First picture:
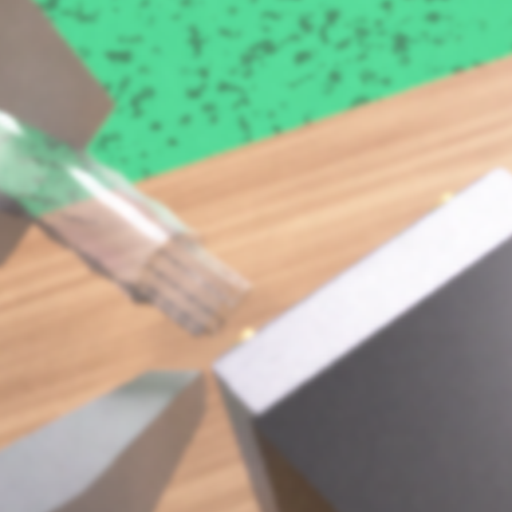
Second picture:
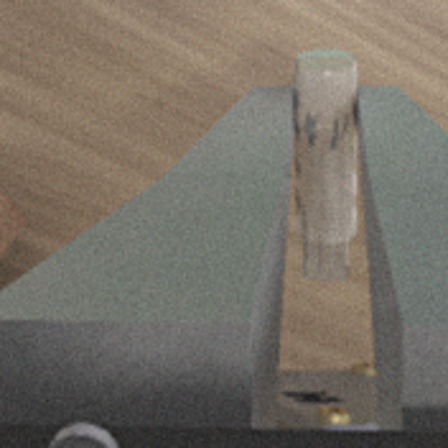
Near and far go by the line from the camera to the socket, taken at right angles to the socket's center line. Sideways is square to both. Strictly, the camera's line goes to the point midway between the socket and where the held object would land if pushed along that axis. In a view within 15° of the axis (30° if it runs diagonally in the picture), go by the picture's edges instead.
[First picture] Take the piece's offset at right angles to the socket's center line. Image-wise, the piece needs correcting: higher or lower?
Lower

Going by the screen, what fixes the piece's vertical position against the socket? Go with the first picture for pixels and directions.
Bring it lower

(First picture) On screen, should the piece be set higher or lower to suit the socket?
lower

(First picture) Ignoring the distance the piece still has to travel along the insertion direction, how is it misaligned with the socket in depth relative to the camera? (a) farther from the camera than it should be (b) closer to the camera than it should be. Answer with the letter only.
a

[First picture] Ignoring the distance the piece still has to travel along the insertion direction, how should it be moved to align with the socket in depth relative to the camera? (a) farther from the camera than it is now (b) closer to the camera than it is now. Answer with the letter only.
b

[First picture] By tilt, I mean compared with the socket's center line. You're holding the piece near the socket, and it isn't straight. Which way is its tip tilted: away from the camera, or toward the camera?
away
